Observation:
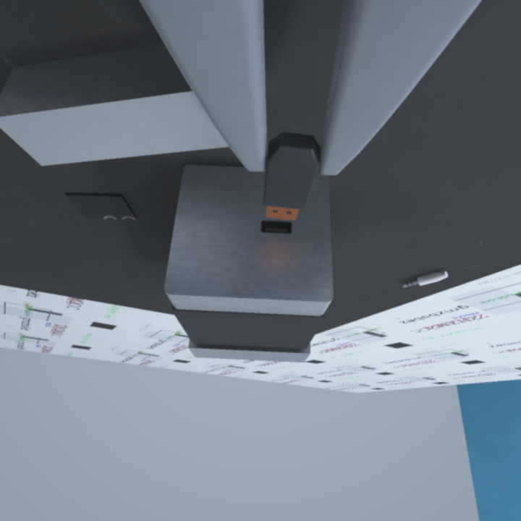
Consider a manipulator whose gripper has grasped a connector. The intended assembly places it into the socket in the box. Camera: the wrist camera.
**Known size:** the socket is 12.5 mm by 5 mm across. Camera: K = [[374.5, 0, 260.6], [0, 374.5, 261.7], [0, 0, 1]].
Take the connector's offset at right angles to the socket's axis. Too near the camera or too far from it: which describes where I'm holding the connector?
Too near the camera.

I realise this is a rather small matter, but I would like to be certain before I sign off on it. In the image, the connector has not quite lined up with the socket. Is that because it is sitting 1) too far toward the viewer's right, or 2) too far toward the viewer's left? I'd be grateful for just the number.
1

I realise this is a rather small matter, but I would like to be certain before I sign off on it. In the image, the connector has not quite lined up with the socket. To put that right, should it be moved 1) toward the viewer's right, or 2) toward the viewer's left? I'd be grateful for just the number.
2

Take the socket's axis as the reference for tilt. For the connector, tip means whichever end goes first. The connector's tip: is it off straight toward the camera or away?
Away, by 2.5°.

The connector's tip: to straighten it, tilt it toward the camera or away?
Toward, by 2.5°.

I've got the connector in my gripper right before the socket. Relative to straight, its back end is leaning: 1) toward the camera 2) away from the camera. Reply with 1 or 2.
1

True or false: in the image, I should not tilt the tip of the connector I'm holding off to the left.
True

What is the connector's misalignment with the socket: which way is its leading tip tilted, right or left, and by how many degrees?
Left, 2.4 degrees

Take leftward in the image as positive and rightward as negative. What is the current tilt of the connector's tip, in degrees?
2.4°
